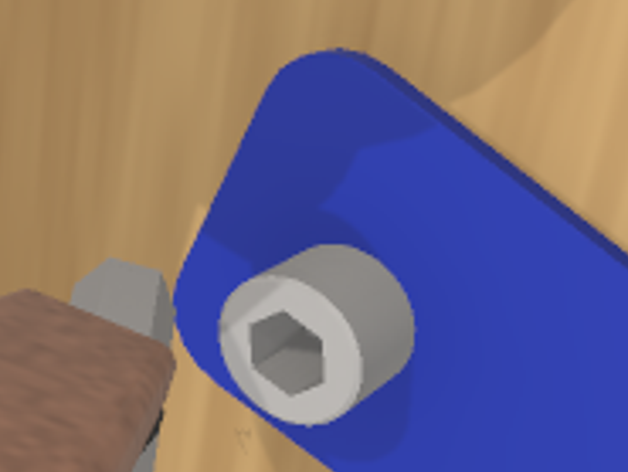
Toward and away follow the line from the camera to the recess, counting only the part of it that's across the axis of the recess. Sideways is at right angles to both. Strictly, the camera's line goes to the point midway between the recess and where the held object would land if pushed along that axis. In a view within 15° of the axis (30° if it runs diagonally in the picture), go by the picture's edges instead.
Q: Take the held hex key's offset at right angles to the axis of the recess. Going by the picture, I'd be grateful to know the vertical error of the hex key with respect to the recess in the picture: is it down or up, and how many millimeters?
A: Up, 9.2 mm
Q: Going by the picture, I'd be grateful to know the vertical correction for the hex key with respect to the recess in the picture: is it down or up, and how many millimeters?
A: Down, 9.2 mm
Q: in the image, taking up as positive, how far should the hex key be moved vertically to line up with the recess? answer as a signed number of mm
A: -9.2 mm
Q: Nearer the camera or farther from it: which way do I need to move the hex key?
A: Nearer the camera.
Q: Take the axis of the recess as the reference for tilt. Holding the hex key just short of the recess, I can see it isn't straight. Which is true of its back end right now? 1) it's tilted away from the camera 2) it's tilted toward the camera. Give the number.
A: 2
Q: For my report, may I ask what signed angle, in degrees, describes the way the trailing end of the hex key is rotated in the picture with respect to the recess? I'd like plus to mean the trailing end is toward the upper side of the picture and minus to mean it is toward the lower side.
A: -25°
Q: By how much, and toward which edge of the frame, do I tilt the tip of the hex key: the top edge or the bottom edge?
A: 25° toward the bottom edge
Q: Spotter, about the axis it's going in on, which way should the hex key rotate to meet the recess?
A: Clockwise
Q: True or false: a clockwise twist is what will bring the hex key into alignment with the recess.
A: True
